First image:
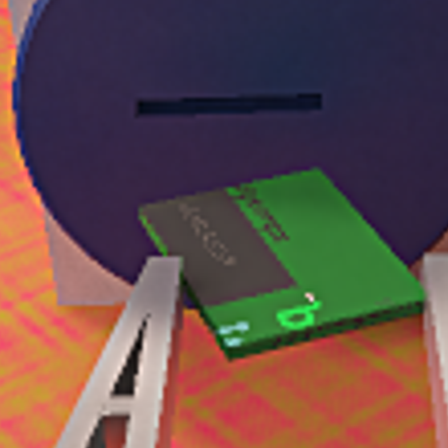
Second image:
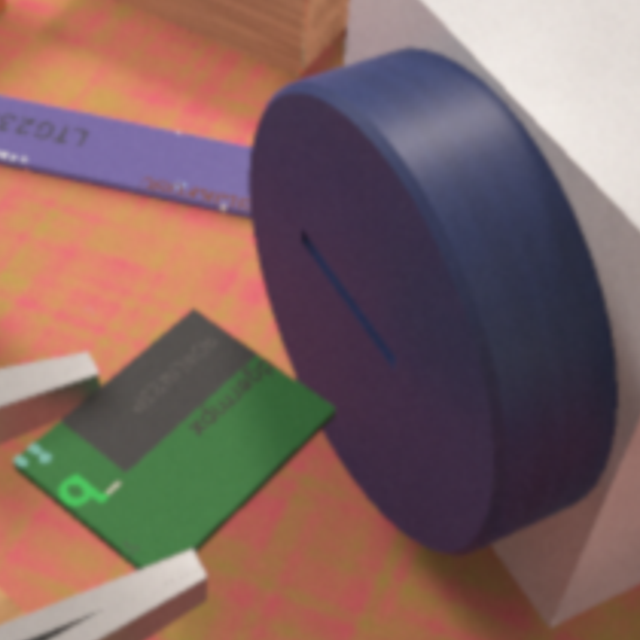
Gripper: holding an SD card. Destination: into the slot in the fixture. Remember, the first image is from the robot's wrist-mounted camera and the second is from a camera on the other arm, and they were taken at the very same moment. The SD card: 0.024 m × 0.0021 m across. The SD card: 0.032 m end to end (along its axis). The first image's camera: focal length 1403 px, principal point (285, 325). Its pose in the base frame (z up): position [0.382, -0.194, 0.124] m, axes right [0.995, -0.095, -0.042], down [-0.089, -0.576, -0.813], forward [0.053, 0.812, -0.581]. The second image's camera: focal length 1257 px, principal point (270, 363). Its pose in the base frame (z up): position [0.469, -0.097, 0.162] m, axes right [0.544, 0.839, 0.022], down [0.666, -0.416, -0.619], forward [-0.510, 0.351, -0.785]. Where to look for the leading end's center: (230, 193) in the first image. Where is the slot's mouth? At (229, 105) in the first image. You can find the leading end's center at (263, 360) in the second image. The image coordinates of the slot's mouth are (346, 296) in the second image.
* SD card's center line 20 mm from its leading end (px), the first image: (290, 273)
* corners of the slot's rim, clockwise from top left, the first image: (135, 100), (322, 93), (322, 110), (137, 117)
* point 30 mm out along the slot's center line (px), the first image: (219, 226)
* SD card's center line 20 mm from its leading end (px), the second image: (155, 459)
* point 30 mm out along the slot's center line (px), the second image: (128, 379)
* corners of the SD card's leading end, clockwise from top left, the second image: (194, 307), (336, 407), (335, 417), (194, 317)
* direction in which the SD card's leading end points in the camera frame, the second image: [0.65, -0.59, 0.48]
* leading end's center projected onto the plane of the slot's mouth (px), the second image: (343, 329)
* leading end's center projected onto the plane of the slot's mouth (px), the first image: (234, 148)

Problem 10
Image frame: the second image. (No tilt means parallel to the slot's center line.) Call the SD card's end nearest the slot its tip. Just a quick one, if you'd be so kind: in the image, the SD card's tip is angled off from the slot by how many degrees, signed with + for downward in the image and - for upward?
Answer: -18°

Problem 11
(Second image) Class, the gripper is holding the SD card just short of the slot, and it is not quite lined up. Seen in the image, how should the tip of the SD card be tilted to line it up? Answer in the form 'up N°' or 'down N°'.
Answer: down 18°

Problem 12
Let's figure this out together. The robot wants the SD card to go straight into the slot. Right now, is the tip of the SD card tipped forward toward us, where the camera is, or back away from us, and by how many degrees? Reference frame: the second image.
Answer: Back away from us, 13 degrees.

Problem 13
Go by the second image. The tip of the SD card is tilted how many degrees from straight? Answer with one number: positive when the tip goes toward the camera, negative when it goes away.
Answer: -13°

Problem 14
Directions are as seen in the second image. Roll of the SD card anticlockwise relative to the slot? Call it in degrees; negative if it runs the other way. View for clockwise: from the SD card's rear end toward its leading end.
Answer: -2

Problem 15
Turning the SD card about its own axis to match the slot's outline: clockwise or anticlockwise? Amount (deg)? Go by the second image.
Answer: 2° anticlockwise

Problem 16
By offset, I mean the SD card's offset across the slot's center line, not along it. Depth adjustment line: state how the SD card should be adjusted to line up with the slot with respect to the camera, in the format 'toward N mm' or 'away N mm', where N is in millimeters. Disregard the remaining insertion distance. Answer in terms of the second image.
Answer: toward 5.0 mm

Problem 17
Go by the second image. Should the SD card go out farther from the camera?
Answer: No
